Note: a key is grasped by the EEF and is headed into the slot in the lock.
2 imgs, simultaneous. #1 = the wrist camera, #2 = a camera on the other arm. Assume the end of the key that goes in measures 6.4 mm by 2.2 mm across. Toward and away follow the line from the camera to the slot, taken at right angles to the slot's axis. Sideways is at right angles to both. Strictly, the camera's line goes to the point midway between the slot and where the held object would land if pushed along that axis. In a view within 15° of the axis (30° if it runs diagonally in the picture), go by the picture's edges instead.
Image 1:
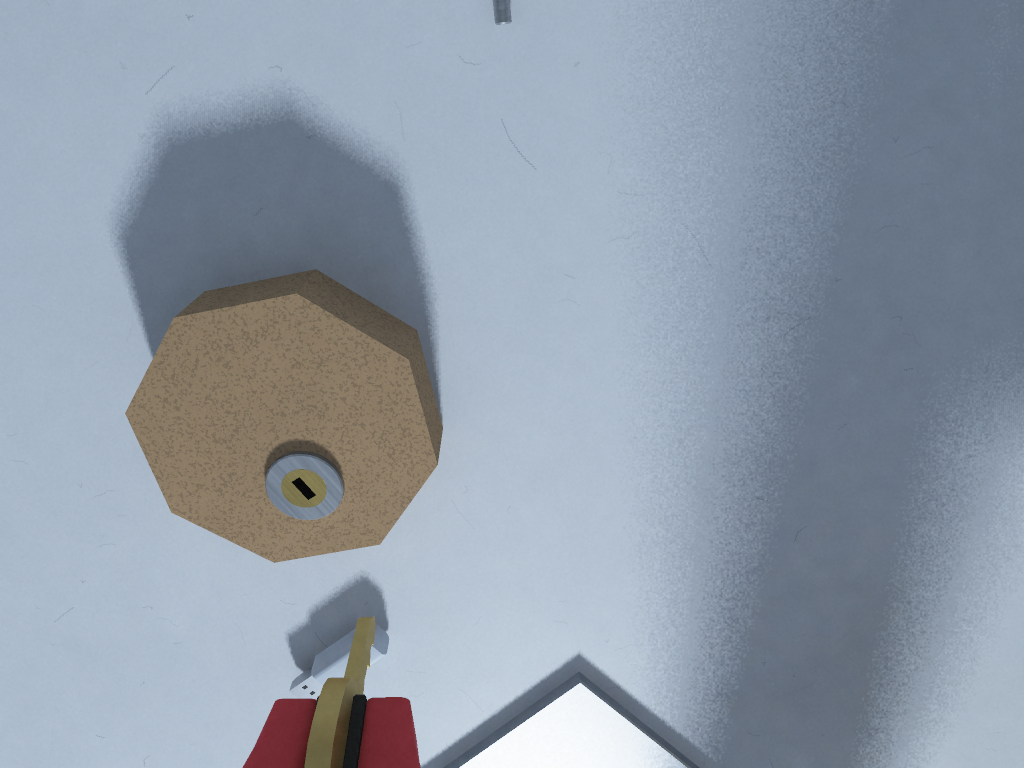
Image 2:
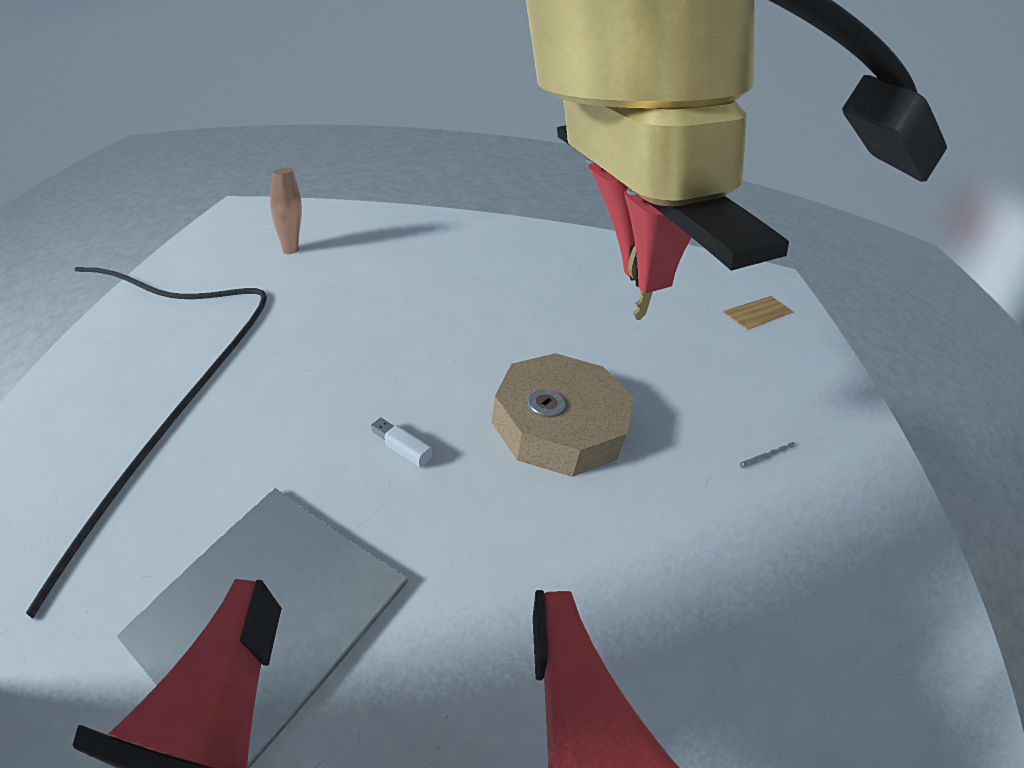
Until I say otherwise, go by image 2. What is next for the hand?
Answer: Turn the key 33 degrees counterclockwise, as seen from its tail end. Shift the key 33.6 mm left and 15.7 mm away from the camera. Then slide it straight in.
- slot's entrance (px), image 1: (303, 488)
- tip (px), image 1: (368, 621)
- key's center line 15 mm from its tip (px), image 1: (354, 688)
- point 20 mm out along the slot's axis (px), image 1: (285, 531)
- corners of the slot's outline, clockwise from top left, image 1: (291, 481), (299, 476), (316, 495), (308, 500)
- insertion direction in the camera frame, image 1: [-0.01, -0.43, 0.90]
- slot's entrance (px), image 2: (546, 401)
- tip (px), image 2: (637, 318)
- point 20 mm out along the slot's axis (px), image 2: (552, 374)
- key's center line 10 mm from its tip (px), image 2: (642, 299)
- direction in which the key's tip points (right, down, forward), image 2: [-0.11, 0.75, 0.66]
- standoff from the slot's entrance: 75.1 mm
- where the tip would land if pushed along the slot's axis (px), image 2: (601, 436)
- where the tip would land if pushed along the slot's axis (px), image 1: (413, 422)
